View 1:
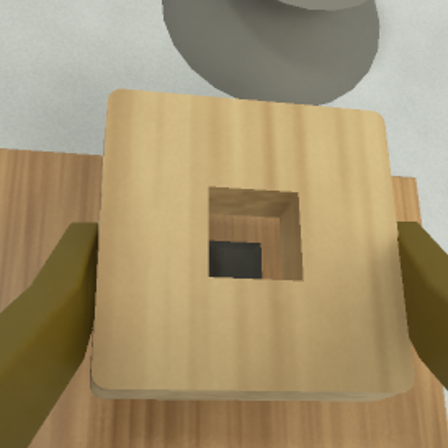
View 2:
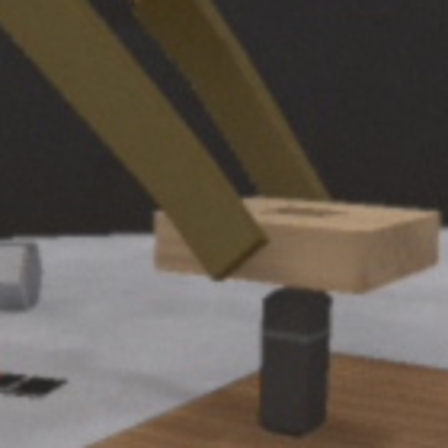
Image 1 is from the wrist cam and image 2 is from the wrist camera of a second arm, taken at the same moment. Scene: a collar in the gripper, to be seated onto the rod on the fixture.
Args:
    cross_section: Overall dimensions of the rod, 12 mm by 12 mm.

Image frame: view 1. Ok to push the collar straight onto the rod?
Yes. It's lined up and straight, so push it straight on.
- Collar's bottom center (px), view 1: [239, 256]
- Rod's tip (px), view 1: [232, 268]
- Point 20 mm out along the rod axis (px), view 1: [258, 233]
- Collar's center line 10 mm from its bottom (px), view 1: [251, 237]
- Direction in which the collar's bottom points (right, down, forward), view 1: [-0.19, 0.39, 0.90]
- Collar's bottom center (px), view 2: [302, 266]
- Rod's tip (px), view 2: [298, 289]
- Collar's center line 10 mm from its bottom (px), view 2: [303, 222]
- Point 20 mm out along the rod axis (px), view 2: [301, 201]
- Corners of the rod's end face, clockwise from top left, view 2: [274, 289], [290, 284], [321, 288], [306, 293]
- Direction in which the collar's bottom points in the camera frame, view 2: [-0.01, 0.98, 0.21]
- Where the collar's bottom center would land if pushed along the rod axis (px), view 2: [301, 289]
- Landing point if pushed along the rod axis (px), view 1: [233, 264]
